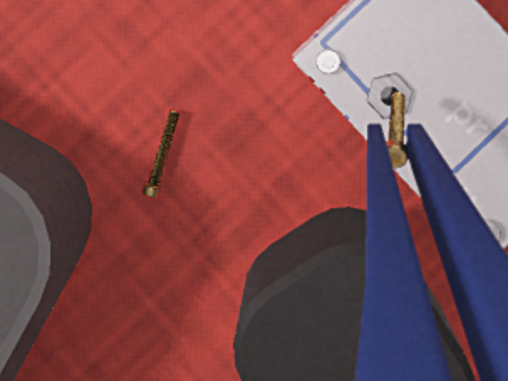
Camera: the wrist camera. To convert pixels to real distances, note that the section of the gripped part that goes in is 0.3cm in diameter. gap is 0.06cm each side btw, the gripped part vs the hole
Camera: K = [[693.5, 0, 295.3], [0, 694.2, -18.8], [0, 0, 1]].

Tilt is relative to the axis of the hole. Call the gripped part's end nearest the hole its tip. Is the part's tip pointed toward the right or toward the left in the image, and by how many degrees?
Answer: Toward the right, 10°
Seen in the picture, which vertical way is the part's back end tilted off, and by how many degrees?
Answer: Down, 22°
